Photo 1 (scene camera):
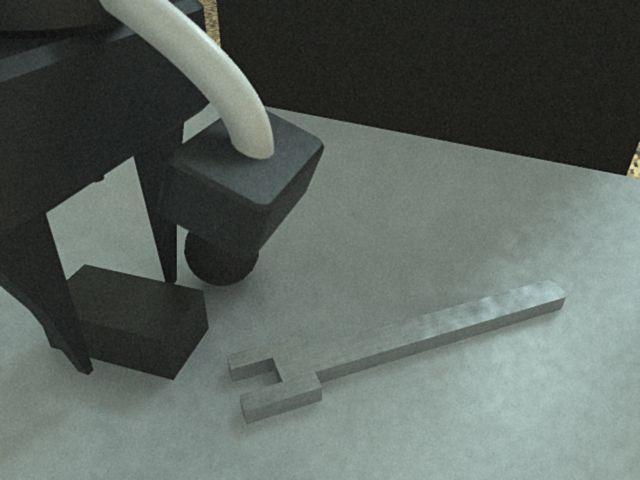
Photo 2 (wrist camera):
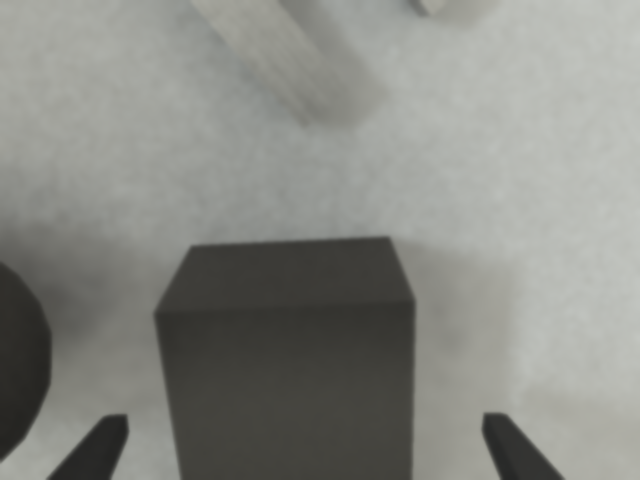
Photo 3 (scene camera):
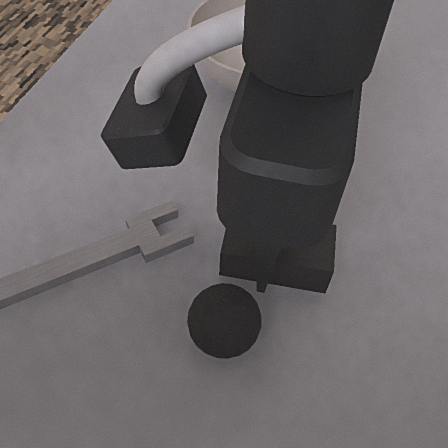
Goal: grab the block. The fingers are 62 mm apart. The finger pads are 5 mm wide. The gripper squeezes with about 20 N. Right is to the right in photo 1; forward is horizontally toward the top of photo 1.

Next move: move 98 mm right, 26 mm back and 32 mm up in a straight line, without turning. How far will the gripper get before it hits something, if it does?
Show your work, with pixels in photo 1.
Path of the gripper's tip: (133, 323) to (338, 313)
Height above the table: 13 mm to 45 mm
Nothing is in the way.
Answer: All the way
